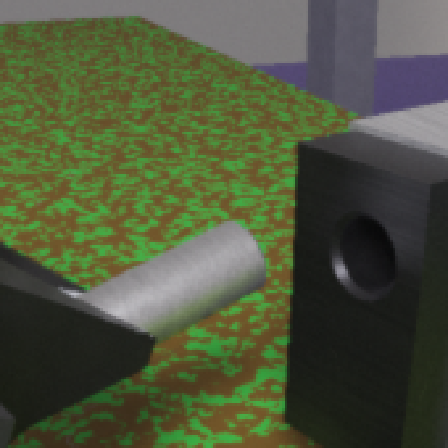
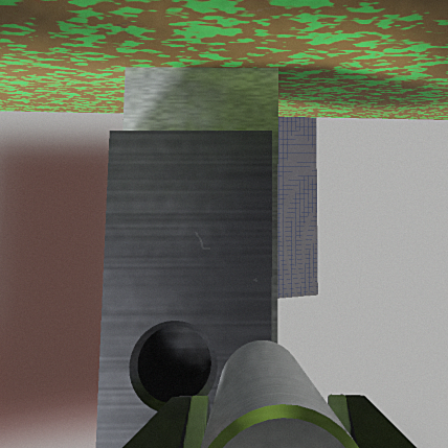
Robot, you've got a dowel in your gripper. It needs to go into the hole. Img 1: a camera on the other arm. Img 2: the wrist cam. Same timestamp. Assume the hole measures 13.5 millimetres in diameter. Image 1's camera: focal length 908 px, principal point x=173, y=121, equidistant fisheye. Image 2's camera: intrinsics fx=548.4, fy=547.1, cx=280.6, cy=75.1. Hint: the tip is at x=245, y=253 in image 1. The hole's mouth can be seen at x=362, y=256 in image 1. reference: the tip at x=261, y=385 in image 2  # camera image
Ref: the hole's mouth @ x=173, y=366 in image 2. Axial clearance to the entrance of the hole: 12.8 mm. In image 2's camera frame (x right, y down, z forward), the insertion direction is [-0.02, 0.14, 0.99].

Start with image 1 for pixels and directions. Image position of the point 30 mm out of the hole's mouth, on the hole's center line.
x=225, y=301
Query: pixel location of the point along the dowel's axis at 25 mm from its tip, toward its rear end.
x=126, y=316
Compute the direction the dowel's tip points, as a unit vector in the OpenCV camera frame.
[0.82, -0.35, 0.45]
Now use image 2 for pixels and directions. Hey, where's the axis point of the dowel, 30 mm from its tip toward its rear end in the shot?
x=268, y=430
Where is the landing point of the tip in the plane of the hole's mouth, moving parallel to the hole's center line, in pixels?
x=262, y=356
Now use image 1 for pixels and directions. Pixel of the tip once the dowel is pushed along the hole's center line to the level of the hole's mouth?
x=299, y=238
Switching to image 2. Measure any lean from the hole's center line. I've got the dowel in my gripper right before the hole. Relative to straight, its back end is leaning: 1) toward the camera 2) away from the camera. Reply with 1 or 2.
1
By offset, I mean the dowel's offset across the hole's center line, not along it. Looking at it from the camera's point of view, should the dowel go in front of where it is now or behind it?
behind
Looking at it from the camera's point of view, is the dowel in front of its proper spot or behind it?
front
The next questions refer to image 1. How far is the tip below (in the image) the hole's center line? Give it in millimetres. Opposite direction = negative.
-6.5
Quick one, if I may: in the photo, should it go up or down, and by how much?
Down, 6.5 mm
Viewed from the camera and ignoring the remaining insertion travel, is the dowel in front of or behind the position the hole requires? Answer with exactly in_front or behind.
behind
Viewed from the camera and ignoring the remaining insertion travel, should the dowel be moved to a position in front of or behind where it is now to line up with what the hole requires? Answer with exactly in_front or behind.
in_front
